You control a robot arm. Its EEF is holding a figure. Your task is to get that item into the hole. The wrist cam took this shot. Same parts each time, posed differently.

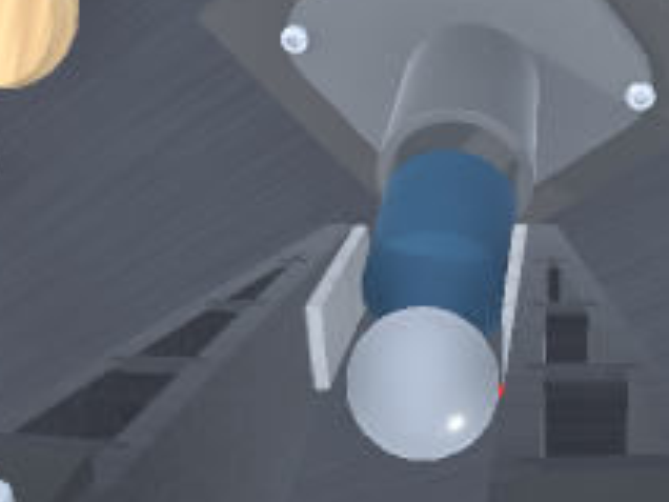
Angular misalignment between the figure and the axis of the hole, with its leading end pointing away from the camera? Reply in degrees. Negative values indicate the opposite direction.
0.0

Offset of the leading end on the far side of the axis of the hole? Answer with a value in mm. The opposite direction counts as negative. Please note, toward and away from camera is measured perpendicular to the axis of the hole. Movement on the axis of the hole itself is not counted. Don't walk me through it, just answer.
0

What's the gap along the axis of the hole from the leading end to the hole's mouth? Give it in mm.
9 mm

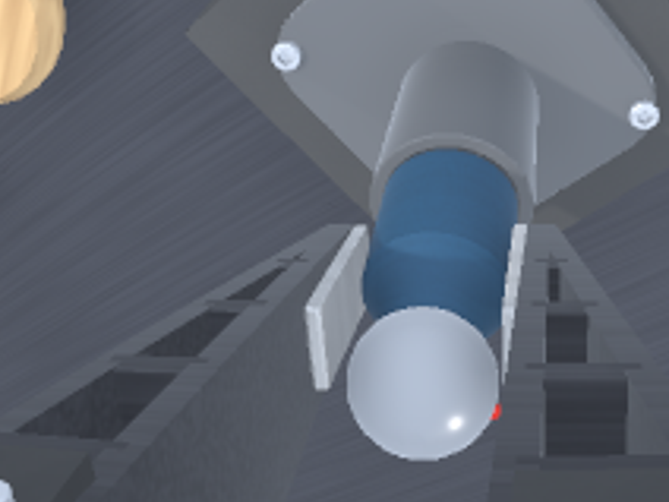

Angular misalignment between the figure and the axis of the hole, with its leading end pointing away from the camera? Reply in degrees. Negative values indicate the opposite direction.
0.0

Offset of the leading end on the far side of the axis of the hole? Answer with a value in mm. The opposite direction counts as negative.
0

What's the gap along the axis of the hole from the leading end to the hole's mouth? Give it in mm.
0 mm

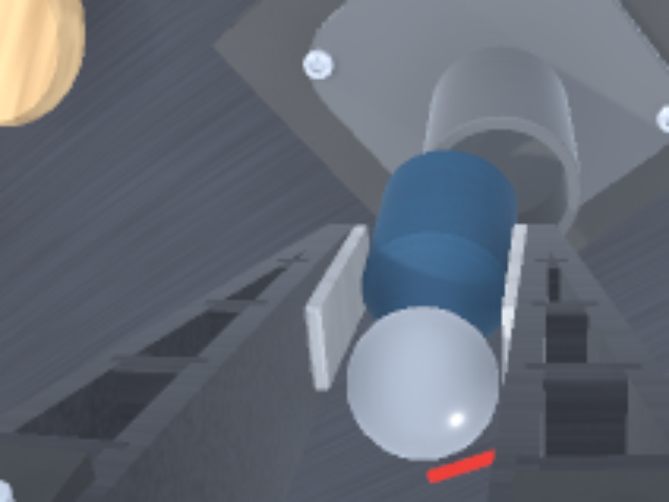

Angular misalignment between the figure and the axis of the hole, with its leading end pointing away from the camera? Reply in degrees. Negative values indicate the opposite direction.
-6.6

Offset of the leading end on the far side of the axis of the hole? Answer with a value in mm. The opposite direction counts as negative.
2

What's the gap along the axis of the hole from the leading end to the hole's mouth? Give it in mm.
2 mm

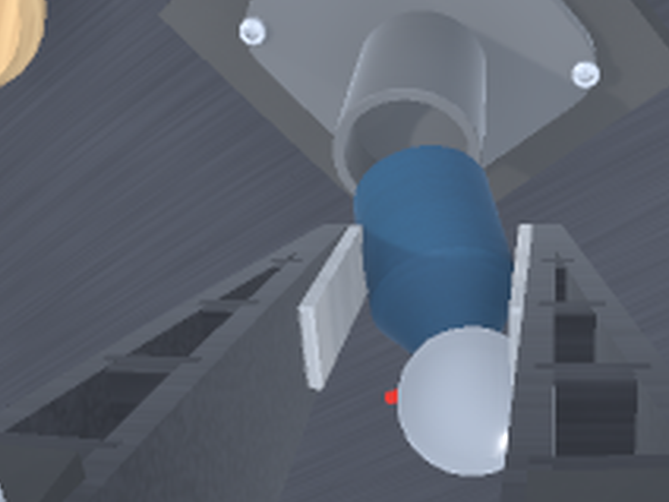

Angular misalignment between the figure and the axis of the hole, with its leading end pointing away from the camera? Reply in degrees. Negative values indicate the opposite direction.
-7.7

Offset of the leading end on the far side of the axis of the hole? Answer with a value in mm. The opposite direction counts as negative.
-4

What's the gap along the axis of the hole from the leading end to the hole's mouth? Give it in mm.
18 mm
